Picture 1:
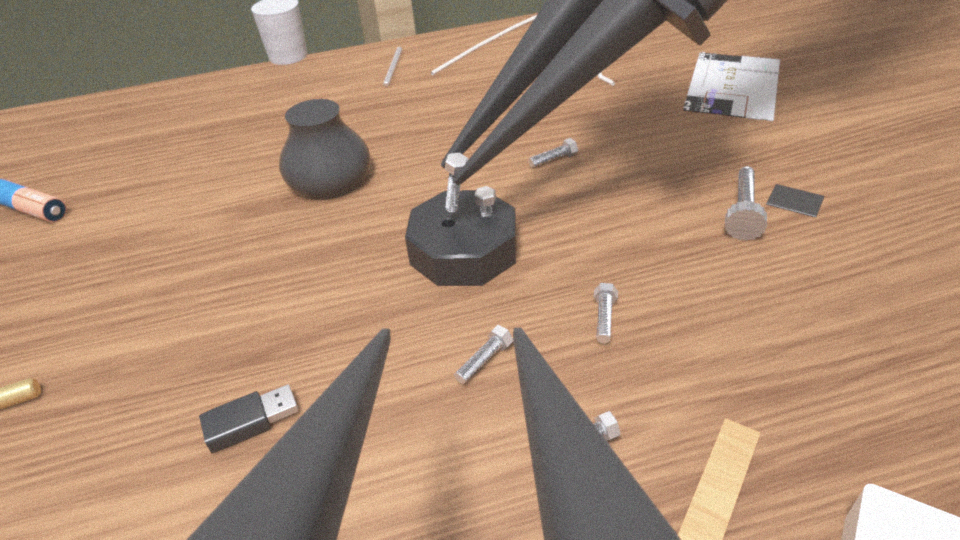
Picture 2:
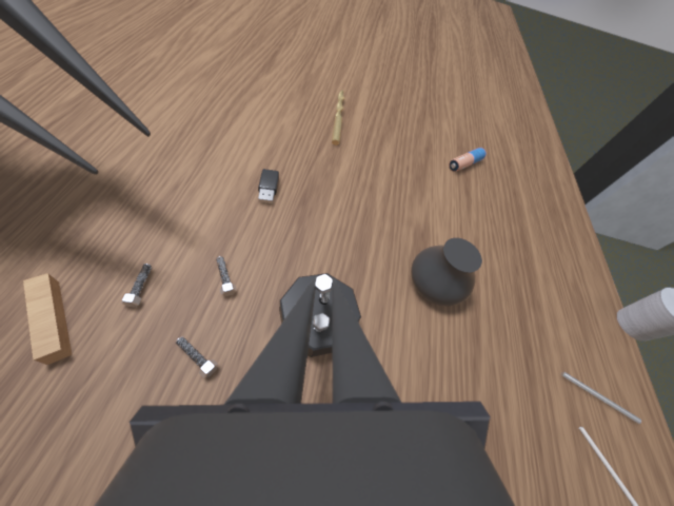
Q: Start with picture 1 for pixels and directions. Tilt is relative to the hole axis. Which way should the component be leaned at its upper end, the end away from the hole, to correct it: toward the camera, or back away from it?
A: Back away from it
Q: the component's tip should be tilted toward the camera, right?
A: yes
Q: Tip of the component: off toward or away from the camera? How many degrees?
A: Away, 6.8°
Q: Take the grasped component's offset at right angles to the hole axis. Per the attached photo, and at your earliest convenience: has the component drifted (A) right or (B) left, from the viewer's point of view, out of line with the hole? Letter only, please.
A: A
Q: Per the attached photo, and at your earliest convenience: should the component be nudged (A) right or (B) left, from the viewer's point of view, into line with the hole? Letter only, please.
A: B
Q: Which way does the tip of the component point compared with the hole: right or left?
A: Left
